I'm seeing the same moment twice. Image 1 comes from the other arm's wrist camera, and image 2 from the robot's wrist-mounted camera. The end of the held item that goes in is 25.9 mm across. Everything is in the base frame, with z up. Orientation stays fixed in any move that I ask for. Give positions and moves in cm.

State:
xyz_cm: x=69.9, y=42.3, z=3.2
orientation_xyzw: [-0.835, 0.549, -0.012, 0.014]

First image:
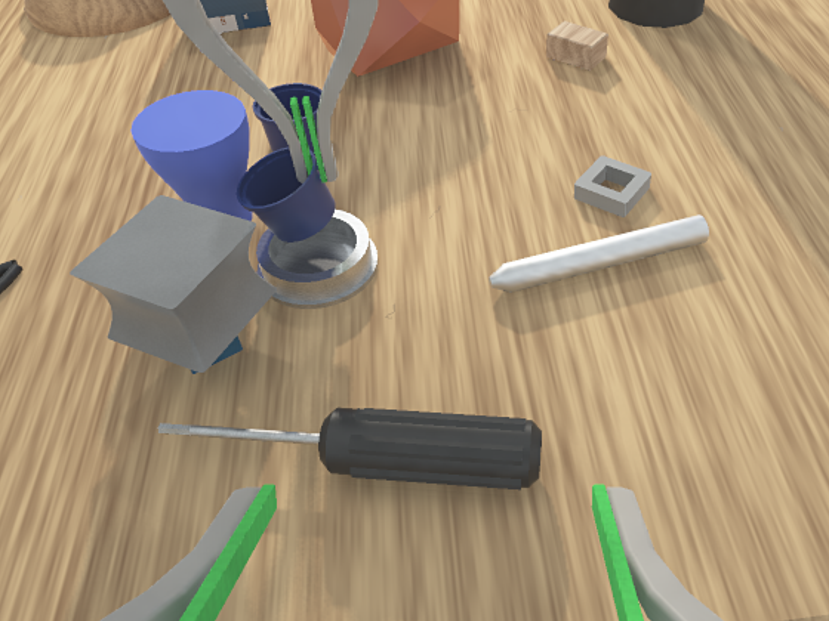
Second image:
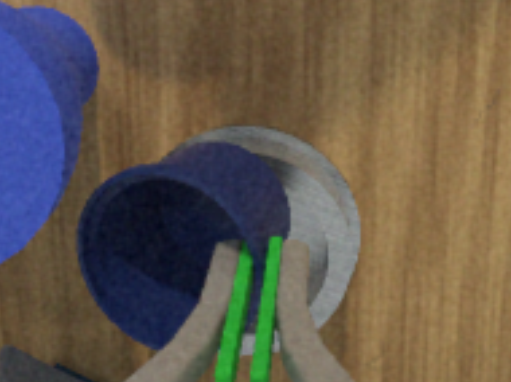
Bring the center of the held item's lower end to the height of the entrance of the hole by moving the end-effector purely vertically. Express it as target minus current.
x=0.0, y=0.0, z=-0.4

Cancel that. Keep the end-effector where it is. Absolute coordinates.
x=69.9, y=42.3, z=3.2
